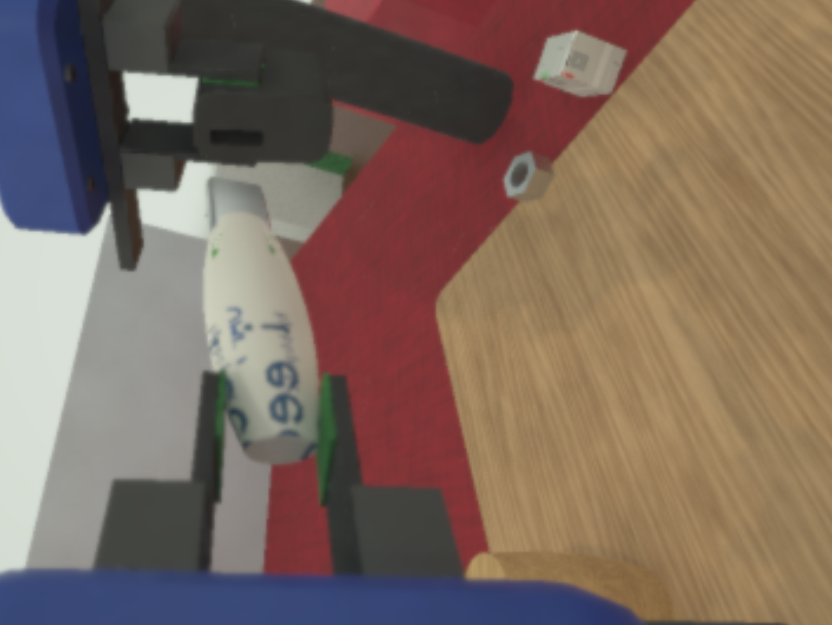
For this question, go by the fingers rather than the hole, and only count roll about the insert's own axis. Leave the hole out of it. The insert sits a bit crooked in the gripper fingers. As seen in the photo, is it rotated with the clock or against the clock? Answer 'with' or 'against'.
with

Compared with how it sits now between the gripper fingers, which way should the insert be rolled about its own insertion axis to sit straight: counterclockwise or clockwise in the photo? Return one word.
counterclockwise

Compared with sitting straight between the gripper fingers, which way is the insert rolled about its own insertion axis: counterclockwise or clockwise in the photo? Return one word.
clockwise

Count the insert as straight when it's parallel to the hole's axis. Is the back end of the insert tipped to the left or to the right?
right

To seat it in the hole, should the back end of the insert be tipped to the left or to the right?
left

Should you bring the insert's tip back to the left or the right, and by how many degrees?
The right, 8°

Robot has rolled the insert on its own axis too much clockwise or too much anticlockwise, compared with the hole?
clockwise

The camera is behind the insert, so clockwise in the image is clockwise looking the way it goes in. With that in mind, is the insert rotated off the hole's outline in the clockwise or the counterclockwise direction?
It's rotated off in the clockwise direction.

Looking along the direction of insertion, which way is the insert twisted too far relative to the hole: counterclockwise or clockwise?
clockwise
